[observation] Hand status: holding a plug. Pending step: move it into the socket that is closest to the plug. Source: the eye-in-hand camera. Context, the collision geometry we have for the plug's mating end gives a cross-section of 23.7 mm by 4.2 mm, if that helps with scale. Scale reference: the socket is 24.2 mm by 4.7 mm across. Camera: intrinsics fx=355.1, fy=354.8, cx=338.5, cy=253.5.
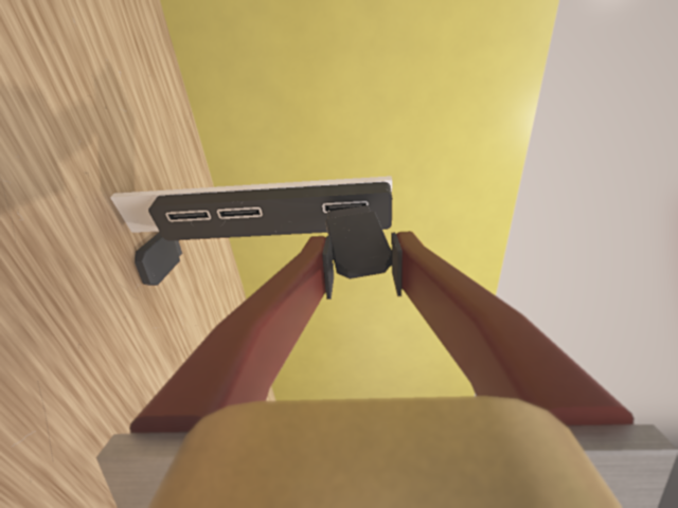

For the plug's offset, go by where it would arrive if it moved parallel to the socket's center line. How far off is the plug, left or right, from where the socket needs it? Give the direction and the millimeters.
1.3 mm right
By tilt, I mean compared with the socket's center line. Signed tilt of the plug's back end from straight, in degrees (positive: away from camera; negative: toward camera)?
-3°
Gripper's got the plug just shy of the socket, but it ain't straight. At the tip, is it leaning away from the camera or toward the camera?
Away
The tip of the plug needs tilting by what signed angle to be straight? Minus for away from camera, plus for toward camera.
+3°
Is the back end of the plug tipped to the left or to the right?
right
